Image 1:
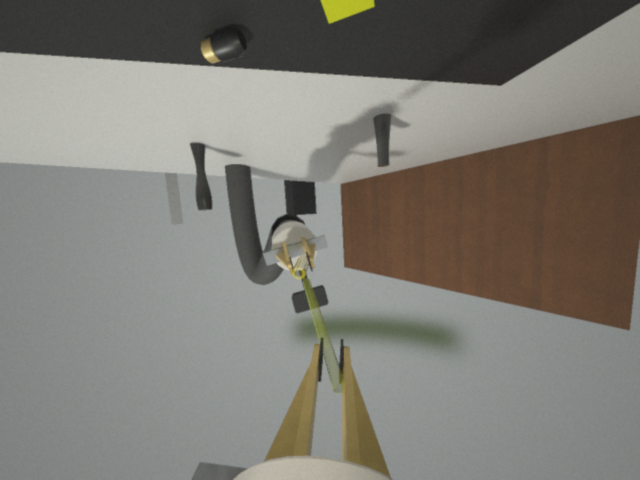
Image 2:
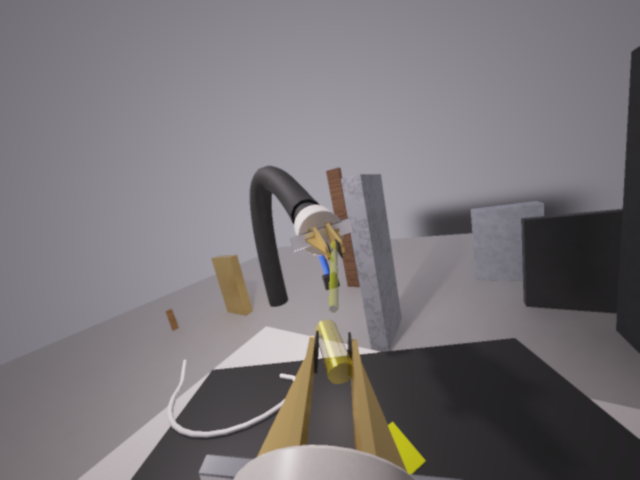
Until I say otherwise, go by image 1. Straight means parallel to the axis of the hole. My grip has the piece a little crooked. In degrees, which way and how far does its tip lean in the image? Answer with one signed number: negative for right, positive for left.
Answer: 16.5°
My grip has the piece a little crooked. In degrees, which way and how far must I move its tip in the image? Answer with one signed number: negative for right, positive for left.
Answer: -16.5°
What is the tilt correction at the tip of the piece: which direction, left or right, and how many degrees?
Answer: Right, 16.5°
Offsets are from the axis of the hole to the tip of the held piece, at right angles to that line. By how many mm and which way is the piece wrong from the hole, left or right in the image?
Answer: 11.0 mm right
